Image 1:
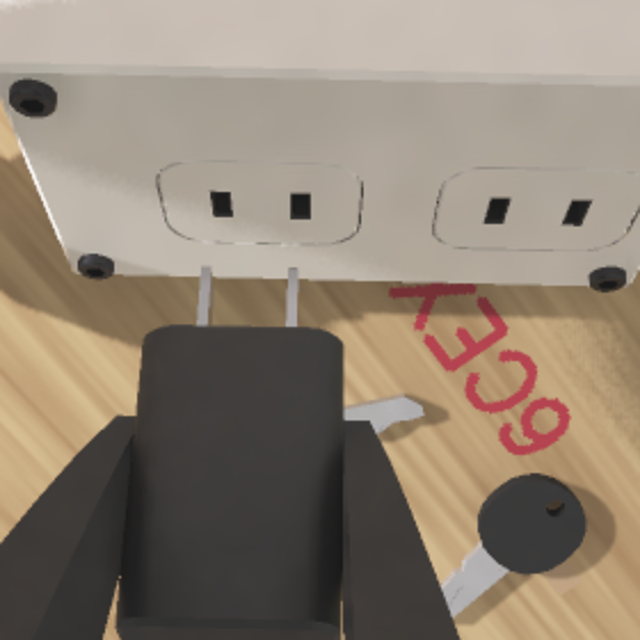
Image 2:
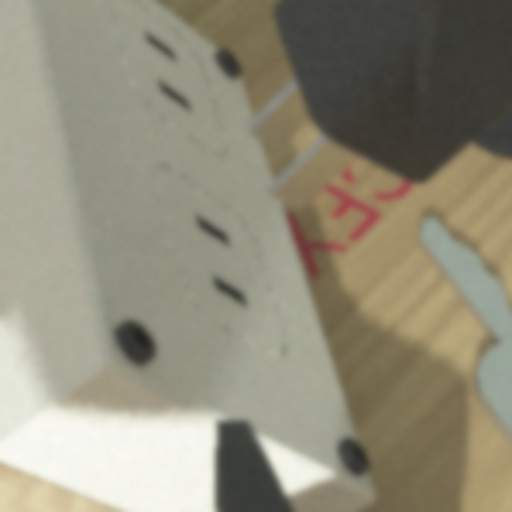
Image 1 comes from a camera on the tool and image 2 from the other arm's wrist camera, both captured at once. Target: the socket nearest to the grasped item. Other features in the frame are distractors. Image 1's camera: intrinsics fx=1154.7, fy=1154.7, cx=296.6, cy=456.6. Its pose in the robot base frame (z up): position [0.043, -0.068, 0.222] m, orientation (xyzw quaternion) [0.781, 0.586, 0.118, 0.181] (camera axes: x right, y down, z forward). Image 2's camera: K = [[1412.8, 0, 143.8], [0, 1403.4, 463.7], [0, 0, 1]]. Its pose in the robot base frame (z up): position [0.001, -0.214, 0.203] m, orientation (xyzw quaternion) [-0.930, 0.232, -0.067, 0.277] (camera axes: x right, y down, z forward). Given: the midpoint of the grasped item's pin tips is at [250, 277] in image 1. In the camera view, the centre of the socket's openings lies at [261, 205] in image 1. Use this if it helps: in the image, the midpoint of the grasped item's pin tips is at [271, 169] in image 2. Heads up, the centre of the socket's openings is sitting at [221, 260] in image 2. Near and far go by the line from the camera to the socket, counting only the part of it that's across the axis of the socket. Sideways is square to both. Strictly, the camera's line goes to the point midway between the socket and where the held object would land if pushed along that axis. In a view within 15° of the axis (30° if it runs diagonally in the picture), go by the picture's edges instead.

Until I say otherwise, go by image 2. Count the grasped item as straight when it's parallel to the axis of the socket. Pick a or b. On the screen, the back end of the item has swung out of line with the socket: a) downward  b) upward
b

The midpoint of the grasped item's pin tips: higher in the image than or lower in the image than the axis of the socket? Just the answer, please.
Higher

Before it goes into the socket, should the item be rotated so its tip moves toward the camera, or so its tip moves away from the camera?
It should be rotated so its tip moves toward the camera.

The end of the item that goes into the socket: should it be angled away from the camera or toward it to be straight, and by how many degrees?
Toward the camera, 5°

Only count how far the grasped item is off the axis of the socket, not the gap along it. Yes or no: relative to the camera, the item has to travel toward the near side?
No

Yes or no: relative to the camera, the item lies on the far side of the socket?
No

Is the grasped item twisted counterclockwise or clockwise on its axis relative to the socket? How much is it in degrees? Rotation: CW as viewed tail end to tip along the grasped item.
0 deg
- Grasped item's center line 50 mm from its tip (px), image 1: [234, 598]
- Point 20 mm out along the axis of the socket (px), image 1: [255, 319]
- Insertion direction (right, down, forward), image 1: [0.03, -0.95, 0.31]
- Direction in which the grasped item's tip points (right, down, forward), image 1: [0.03, -0.90, 0.44]
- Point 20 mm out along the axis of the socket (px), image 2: [321, 186]
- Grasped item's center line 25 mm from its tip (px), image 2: [396, 50]
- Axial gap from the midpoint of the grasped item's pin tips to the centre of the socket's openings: 18 mm
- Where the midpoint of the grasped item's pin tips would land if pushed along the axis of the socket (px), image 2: [182, 237]
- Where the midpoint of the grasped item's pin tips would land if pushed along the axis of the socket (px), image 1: [255, 173]

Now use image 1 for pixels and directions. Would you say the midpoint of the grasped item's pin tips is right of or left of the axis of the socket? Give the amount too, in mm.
Left, 1 mm

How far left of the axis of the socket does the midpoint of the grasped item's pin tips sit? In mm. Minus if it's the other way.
1
